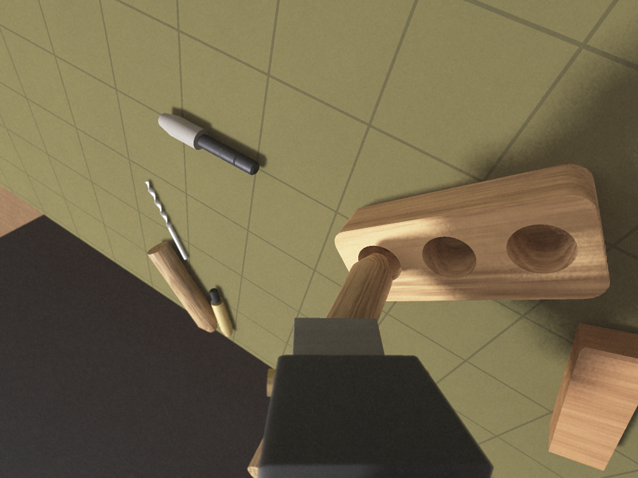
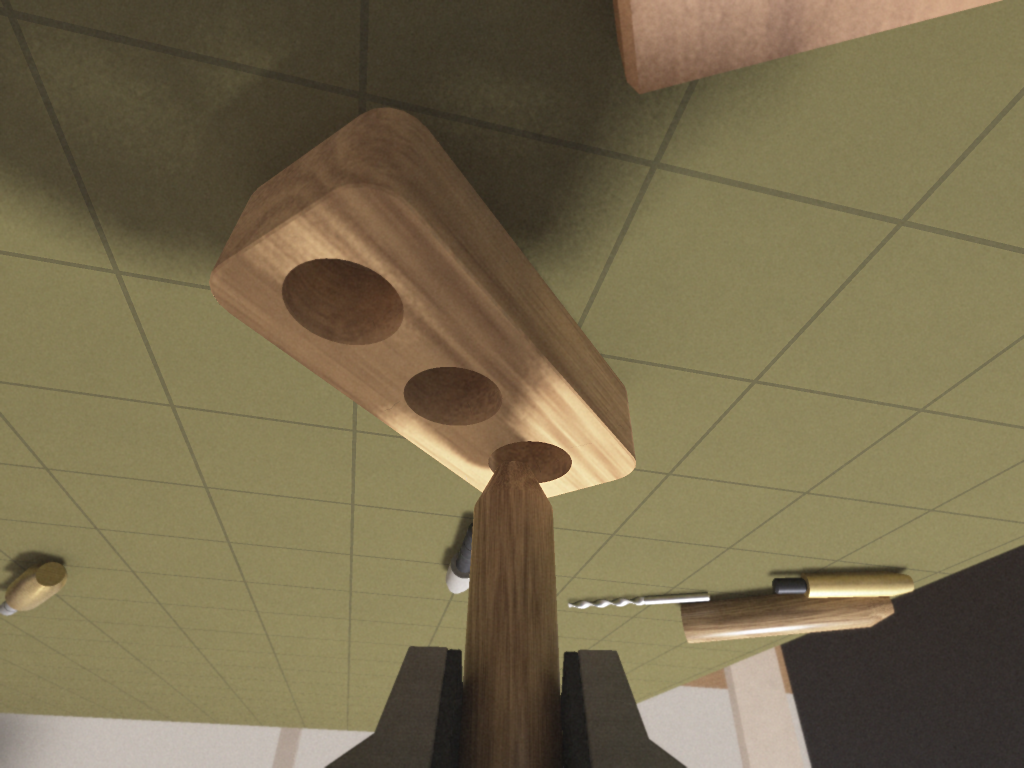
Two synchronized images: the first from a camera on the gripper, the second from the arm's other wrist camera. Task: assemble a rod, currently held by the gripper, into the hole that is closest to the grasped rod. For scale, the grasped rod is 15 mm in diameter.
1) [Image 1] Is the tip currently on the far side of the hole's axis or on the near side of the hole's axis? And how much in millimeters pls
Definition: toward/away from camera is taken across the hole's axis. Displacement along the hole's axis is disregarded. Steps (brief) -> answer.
Image 1: tip at (378, 260), hole at (379, 264)
Image 2: tip at (513, 471), hole at (530, 463)
Let g be the gap along the axis, d the offset away from image 1's camera, and s the offset to the right in image 1
s ≈ -0.9 mm
In image 1 it looks -1.0 mm out along the axis: 0.71 g + 0.7 d = -1.0
In image 2 it looks -3.2 mm across the axis (right is positive): 0.97 d + 0.25 s = -3.2
Solving: g = 1.6 mm, d = -3.1 mm
Answer: Near side, 3.1 mm

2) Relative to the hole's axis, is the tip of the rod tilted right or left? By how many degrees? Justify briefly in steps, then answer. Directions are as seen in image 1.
Tip at (378, 260)
20 mm back along its center line: (360, 300)
If it were straight, that would be at (356, 298)
The difference has a component of 4.8 px right
At about 3.14 px/mm, that's 4.8 / 3.14 = 1.5 mm
Its rear end leans asin(1.5 / 20) = 4° that way, so its tip points left
Answer: Left, 4°
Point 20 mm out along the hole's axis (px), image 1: (357, 301)
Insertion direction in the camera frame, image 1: [0.47, -0.57, 0.68]
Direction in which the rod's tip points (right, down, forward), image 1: [0.40, -0.60, 0.69]
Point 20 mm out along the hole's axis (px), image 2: (530, 560)
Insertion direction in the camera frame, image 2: [0.02, -0.79, 0.62]
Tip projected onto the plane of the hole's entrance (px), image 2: (513, 463)
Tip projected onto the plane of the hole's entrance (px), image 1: (380, 257)
